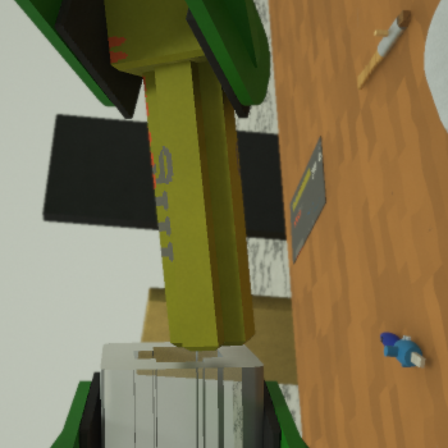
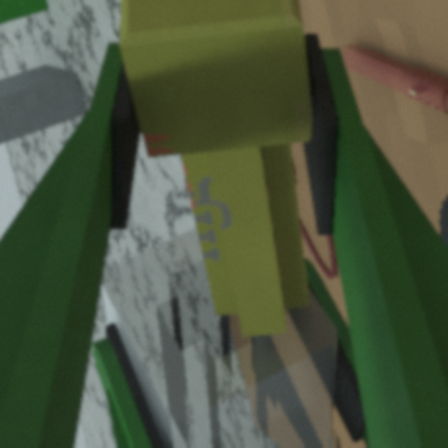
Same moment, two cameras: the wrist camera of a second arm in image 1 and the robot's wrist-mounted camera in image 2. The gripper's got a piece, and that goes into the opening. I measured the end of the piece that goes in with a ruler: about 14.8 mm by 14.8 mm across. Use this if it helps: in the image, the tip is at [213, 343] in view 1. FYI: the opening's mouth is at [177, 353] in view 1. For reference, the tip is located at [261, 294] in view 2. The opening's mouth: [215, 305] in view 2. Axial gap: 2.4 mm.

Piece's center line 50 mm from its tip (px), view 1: [187, 77]
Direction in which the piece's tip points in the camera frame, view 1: [0.10, 0.99, 0.09]
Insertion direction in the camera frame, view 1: [0.01, 1.00, 0.08]
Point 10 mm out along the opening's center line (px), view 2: [213, 268]
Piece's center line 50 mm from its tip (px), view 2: [228, 97]
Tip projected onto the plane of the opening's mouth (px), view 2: [262, 302]
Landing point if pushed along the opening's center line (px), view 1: [213, 356]
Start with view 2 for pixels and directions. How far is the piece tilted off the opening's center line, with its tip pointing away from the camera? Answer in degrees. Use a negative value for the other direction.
3
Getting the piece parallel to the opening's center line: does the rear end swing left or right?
Right
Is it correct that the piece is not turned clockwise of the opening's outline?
No
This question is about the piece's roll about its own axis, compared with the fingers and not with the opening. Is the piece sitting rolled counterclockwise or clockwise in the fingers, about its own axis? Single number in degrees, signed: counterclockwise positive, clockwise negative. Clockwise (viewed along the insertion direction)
3
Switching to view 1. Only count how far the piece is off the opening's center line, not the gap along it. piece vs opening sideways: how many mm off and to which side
7.0 mm, right
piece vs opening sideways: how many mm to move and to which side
7.0 mm, left
